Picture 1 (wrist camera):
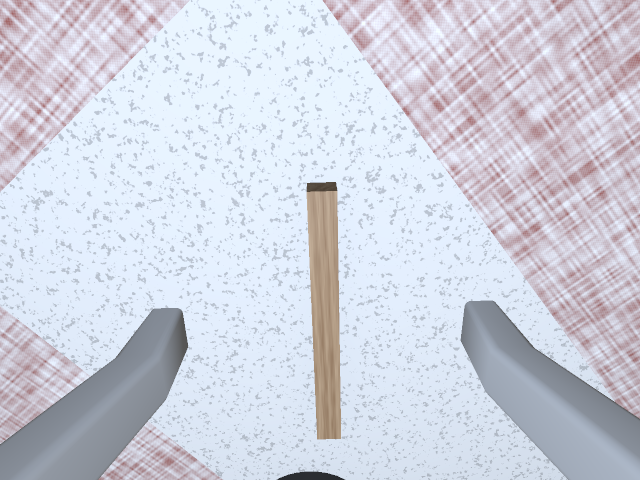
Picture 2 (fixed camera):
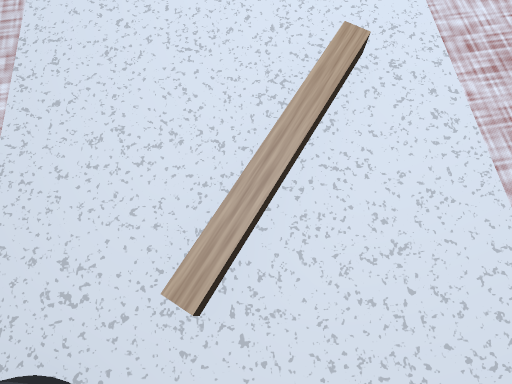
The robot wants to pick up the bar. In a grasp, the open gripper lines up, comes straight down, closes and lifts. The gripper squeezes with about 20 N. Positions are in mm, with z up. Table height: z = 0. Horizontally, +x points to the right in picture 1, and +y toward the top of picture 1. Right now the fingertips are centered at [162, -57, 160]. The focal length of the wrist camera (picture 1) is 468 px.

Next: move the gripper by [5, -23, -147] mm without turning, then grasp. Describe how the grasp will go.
It's held firmly, and lifts cleanly.

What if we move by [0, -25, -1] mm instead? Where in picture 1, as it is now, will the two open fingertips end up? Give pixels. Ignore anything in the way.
[196, 402] and [450, 396]

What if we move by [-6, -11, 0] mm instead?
[168, 362] and [436, 356]

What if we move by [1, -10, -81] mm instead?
[239, 239] and [407, 235]

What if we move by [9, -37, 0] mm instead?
[231, 437] and [477, 431]

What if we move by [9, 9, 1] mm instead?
[218, 301] and [506, 294]

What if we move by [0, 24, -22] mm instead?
[195, 212] and [450, 205]
